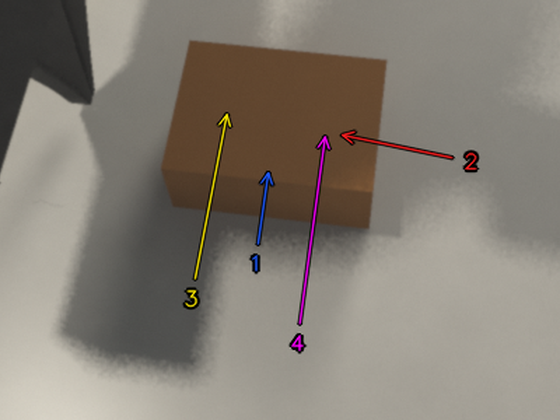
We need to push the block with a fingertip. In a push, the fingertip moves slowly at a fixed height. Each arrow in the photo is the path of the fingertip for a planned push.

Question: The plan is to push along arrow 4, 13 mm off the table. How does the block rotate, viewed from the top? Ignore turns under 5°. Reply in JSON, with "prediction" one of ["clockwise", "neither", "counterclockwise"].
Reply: {"prediction": "counterclockwise"}
